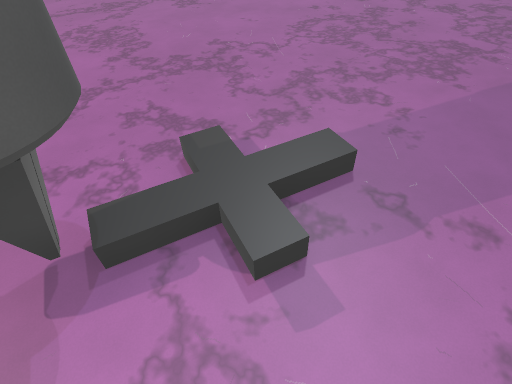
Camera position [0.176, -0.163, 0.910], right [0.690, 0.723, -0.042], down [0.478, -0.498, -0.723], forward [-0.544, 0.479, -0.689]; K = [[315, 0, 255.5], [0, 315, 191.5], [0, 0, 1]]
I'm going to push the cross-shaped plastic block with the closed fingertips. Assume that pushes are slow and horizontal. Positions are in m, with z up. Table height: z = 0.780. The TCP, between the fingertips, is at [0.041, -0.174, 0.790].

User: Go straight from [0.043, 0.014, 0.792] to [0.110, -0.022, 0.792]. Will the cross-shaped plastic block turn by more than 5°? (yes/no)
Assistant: yes
